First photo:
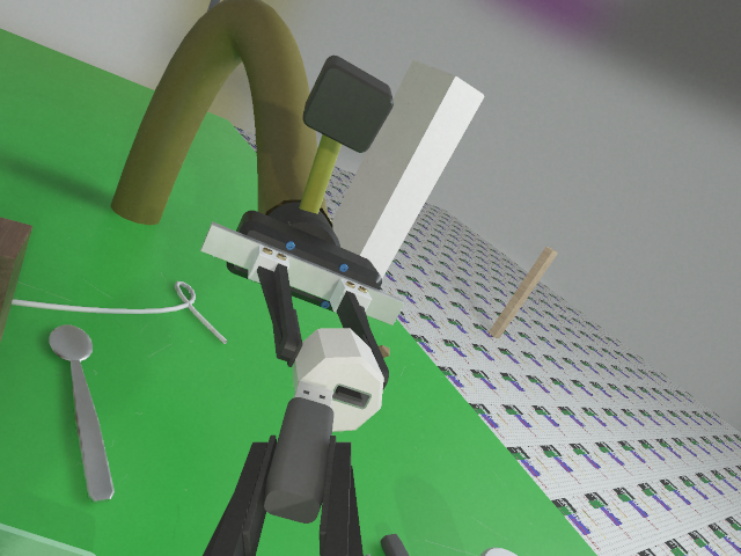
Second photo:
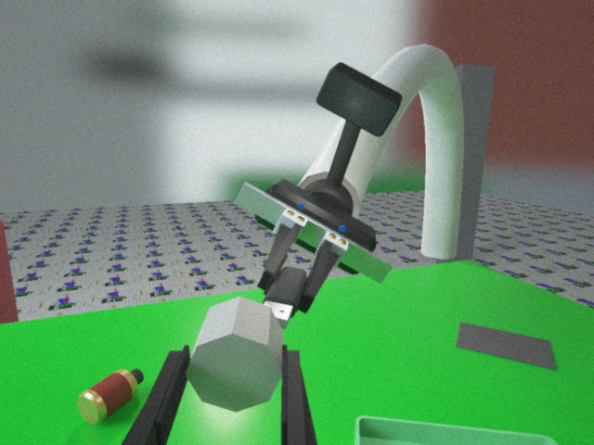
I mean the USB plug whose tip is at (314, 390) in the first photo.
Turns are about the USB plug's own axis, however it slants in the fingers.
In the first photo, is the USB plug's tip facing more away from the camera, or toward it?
Away
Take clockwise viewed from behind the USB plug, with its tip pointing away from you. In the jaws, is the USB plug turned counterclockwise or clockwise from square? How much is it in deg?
Clockwise, 19°
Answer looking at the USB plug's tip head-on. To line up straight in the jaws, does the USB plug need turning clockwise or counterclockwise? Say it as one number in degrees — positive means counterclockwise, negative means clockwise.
-19
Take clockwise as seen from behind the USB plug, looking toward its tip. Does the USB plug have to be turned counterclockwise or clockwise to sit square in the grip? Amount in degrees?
Counterclockwise, 19°
